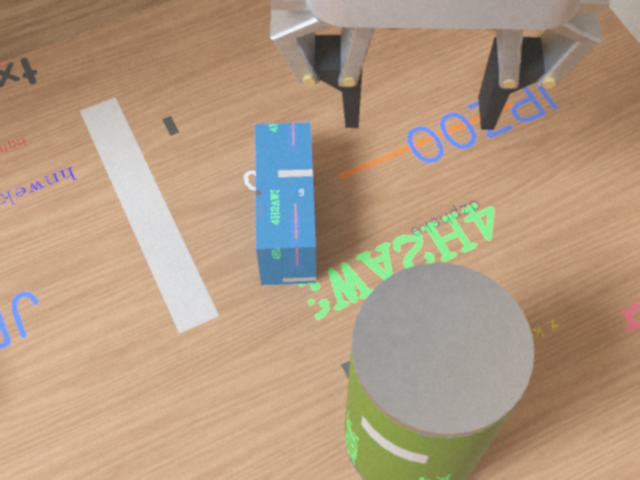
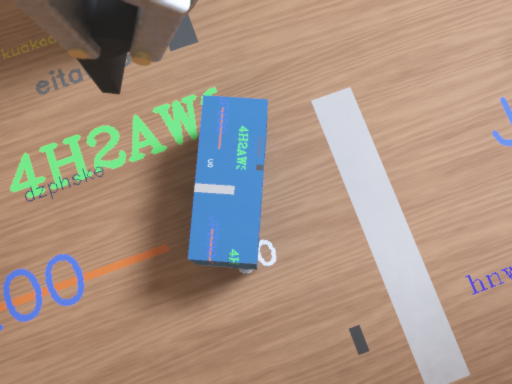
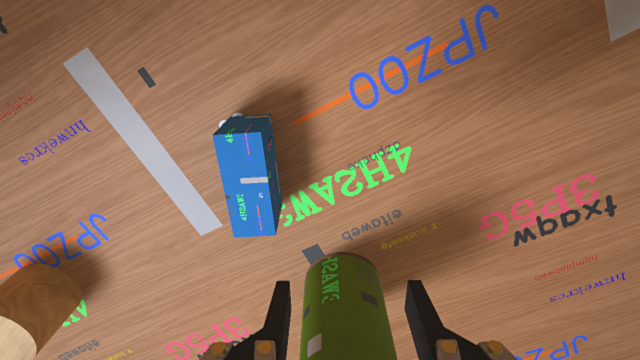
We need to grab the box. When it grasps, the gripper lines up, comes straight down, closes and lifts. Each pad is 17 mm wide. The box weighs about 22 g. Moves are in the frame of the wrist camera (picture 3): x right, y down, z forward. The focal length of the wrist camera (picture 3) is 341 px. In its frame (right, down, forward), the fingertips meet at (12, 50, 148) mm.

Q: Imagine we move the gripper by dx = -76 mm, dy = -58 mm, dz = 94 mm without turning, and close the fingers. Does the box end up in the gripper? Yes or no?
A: No

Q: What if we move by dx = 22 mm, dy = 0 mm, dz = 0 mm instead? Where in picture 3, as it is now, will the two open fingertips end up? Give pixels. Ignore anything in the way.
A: (341, 295) and (456, 295)
